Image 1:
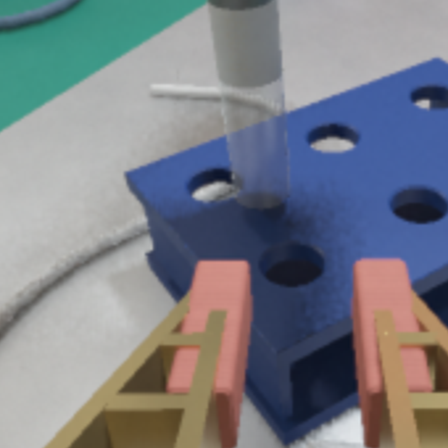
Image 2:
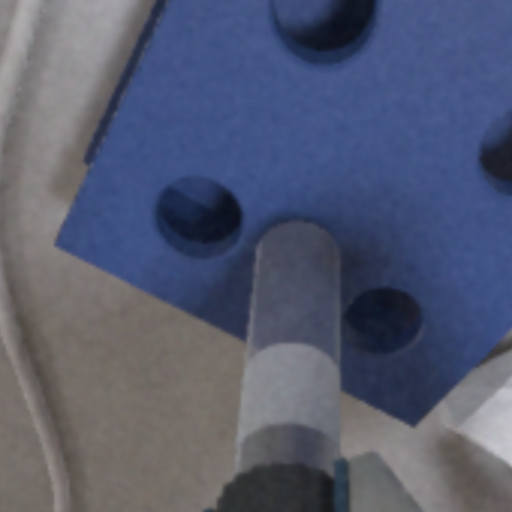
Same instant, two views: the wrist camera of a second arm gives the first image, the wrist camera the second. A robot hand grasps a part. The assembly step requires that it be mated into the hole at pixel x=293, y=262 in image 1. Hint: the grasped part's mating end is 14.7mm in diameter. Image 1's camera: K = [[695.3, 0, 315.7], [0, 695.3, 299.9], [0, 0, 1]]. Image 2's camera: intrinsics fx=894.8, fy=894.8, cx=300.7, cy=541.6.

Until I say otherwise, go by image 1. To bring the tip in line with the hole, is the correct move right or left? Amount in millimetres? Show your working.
Tip at (263, 194), hole at (293, 262)
Gap along the axis ≈ 3.9 mm
Pushed straight in, it lands at (264, 206)
Its miss has a component of 24.4 px left
Scale that way ≈ 3.92 px/mm
Offset = 24.4 / 3.92 = 6.2 mm
Answer: Right, 6.2 mm
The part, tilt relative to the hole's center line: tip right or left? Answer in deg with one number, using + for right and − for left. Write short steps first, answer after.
Tip at (263, 194)
30 mm back along its center line: (251, 89)
If it were straight, that would be at (253, 90)
The difference has a component of 1.4 px left
At about 4.33 px/mm, that's 1.4 / 4.33 = 0.3 mm
Its tail end leans asin(0.3 / 30) = 1° that way, so its tip points right
Answer: +1
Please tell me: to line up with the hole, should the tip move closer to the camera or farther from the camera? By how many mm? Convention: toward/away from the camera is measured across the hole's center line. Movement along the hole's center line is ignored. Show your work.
Image 1: tip at (263, 194), hole at (293, 262)
Image 2: tip at (297, 256), hole at (382, 324)
Let g be the gap along the axis, d the offset away from image 1's camera, and s the offset to the right in image 1
s ≈ -6.2 mm
In image 1 it looks 18.2 mm out along the axis: 0.74 g + 0.68 d + 0.02 s = 18.2
In image 2 it looks -13.1 mm out along the axis: 0.6 g - 0.75 d - 0.28 s = -13.1
Solving: g = 3.8 mm, d = 22.8 mm
Answer: Closer, 22.8 mm
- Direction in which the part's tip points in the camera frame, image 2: [0.02, -0.76, 0.65]
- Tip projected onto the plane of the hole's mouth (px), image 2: (298, 244)
